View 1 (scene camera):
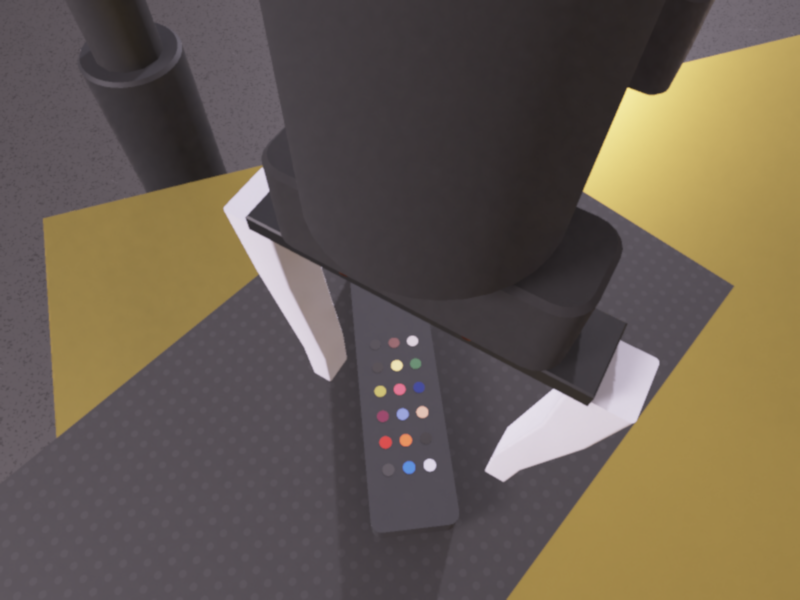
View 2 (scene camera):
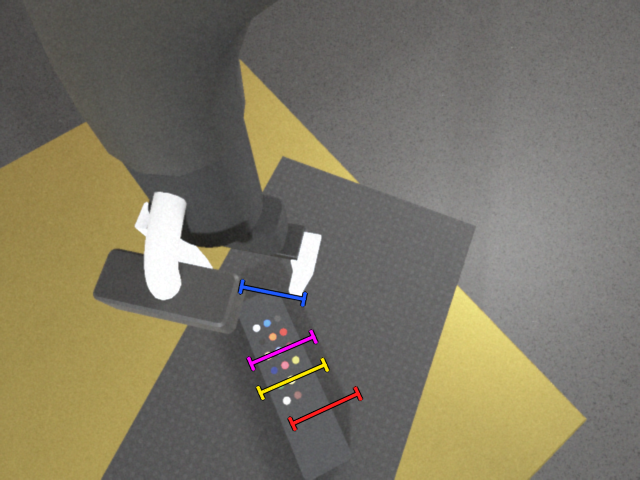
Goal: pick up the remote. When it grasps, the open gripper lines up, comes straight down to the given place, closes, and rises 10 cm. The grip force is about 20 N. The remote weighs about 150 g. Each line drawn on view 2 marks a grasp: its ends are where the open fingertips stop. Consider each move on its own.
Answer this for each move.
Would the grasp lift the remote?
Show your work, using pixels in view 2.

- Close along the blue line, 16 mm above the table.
Open fingertips: (241, 286) and (303, 299)
Way in: clear.
The fingers overlap it by 3 mm from their tips.
They meet a corner or a slope.
That's too steep for friction to hold.
Answer: No.

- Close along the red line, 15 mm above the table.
Open fingertips: (292, 423) and (358, 393)
Way in: a finger hits the remote at (282, 421).
Answer: No.
